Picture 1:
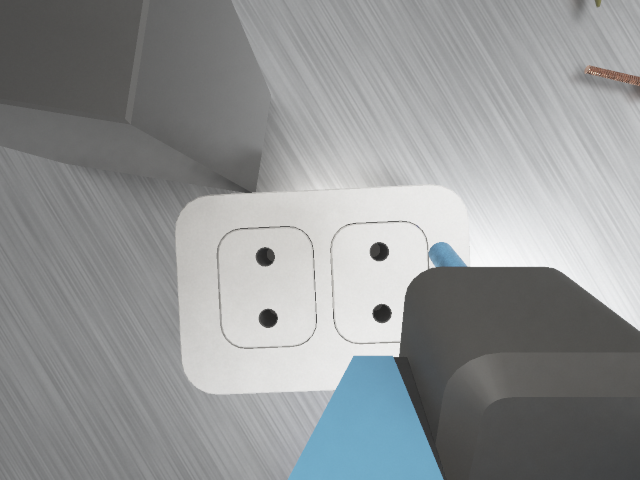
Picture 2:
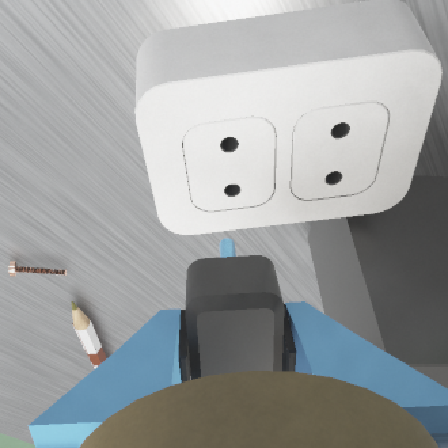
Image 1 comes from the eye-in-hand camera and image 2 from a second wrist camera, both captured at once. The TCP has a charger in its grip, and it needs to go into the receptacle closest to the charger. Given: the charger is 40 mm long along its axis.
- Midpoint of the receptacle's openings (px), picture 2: x=230, y=168
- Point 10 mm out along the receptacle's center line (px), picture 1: x=385, y=286
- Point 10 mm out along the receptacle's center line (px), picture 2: x=233, y=189
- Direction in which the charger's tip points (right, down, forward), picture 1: [-0.01, -0.37, 0.93]

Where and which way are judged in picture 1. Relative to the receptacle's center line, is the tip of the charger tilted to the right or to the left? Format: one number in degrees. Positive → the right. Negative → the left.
-1

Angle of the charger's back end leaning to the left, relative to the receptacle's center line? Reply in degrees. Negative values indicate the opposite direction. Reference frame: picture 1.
-1
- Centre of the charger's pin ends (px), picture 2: x=227, y=273

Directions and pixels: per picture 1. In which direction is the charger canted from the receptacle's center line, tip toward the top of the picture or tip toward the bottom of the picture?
Up

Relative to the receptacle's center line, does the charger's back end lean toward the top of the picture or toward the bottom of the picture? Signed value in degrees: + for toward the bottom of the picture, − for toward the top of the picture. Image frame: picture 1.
21
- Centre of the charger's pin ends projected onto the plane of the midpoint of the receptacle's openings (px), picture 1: x=396, y=274
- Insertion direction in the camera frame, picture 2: [-0.05, -0.83, 0.55]
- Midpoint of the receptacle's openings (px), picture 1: x=380, y=282
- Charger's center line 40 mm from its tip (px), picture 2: x=236, y=359
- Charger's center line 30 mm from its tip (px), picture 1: x=502, y=422

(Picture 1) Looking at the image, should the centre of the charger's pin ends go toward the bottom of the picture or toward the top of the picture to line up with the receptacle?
Down

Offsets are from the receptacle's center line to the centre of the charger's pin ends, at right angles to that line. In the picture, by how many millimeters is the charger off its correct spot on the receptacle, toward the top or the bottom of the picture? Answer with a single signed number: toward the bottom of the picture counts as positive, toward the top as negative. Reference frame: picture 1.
-2 mm
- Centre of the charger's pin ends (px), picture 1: x=433, y=296
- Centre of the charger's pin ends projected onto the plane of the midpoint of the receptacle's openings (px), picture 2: x=217, y=175

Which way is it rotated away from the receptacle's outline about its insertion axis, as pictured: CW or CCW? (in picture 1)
CW

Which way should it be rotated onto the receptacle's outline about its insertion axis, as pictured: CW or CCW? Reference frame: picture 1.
CCW
